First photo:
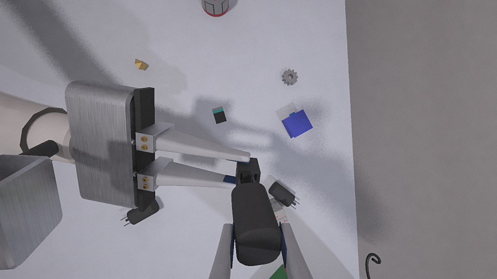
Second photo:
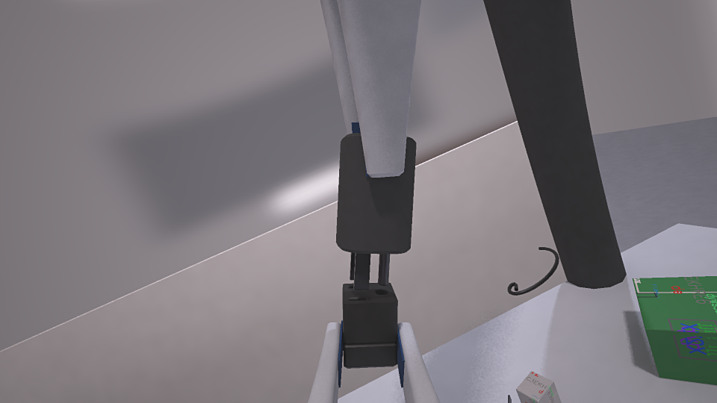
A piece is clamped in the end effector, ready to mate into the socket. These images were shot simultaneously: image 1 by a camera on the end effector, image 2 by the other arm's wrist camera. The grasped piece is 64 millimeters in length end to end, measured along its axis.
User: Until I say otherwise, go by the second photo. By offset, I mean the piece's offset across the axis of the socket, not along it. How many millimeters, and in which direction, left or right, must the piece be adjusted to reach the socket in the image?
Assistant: 1 mm, left

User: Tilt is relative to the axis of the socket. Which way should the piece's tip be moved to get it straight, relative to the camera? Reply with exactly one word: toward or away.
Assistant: away

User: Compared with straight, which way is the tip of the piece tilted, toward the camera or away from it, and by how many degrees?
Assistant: Toward the camera, 5°

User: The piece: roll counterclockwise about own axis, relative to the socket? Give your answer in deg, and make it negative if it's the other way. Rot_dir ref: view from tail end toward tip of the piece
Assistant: 6

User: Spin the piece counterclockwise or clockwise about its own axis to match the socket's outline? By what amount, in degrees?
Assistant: 6 degrees clockwise

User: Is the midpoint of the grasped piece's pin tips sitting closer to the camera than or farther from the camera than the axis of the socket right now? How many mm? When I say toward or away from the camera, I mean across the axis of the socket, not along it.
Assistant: 2 mm closer

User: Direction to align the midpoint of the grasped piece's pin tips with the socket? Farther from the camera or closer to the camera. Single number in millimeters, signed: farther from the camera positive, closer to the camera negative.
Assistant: 2

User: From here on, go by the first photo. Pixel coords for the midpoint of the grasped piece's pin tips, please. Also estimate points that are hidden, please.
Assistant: (245, 185)

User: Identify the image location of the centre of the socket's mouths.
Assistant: (248, 182)

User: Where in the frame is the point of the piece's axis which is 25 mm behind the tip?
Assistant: (250, 204)

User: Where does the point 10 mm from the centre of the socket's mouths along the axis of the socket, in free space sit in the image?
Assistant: (248, 188)

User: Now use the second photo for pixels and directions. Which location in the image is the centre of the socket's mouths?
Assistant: (368, 292)

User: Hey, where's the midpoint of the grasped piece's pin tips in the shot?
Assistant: (370, 284)

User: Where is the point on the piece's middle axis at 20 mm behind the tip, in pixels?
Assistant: (372, 239)

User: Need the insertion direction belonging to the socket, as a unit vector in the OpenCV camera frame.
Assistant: [0.01, 0.99, 0.12]

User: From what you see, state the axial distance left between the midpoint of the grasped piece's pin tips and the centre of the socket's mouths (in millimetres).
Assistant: 5

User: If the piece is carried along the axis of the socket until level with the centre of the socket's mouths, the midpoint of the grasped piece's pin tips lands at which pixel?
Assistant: (370, 294)

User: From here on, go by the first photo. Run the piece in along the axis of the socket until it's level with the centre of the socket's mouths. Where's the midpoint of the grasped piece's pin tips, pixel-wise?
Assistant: (245, 182)
